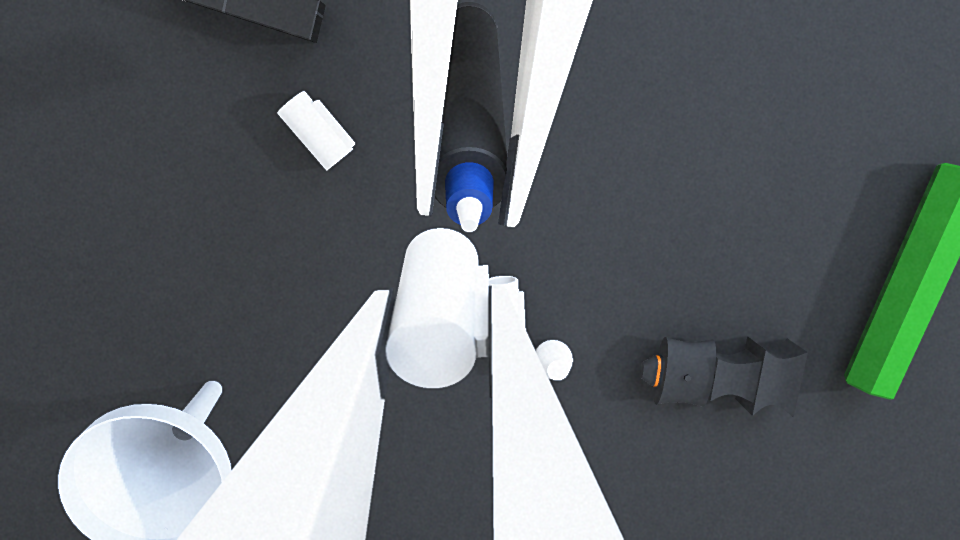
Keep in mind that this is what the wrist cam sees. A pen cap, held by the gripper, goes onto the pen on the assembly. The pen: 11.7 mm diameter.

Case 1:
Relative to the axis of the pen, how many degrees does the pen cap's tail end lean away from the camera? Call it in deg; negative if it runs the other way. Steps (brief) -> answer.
If it were straight, the pen cap would be seen about 40° from end-on
It's seen about 30° from end-on
Its tail end leans 40 - 30 = 10° nearer to the camera, so its leading end points further from the camera
Answer: -10
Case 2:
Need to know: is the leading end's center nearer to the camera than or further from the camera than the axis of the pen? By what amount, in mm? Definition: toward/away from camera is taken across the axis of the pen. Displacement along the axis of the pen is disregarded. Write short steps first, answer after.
Leading end at x=441, y=260, pen at x=469, y=225
Gap along the axis ≈ 7.0 mm
Pushed straight on, it lands at x=442, y=240
Its miss has a component of 15.1 px further from the camera
Scale that way ≈ 3.56 px/mm
Offset = 15.1 / 3.56 = 4.2 mm
Answer: further, 4.2 mm
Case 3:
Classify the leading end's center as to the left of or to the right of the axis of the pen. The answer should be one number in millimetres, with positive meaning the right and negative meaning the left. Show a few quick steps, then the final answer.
Leading end at x=441, y=260, pen at x=469, y=225
Gap along the axis ≈ 7.0 mm
Pushed straight on, it lands at x=442, y=240
Its miss has a component of 26.5 px to the left
Scale that way ≈ 4.5 px/mm
Offset = 26.5 / 4.5 = 5.9 mm
Answer: -5.9
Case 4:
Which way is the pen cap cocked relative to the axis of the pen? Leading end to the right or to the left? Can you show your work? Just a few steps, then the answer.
Leading end at x=441, y=260
30 mm back along its center line: x=432, y=343
If it were straight, that would be at x=436, y=365
The difference has a component of 4.6 px to the left
At about 5.53 px/mm, that's 4.6 / 5.53 = 0.8 mm
Its tail end leans asin(0.8 / 30) = 2° that way, so its leading end points to the right
Answer: right
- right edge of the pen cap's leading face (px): x=477, y=261
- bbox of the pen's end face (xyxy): [461, 219, 477, 232]
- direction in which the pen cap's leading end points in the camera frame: [0.00, -0.51, 0.86]
